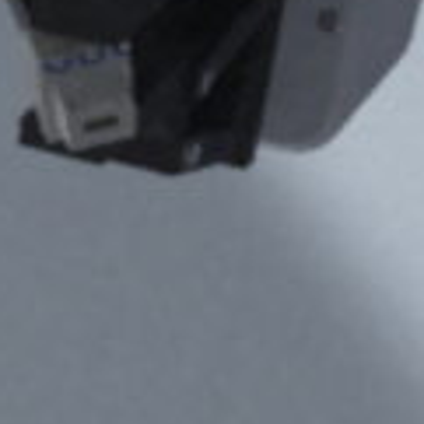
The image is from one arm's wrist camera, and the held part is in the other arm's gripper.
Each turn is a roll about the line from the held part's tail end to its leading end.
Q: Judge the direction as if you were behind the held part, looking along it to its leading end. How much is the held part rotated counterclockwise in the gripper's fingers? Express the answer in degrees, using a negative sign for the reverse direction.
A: -10
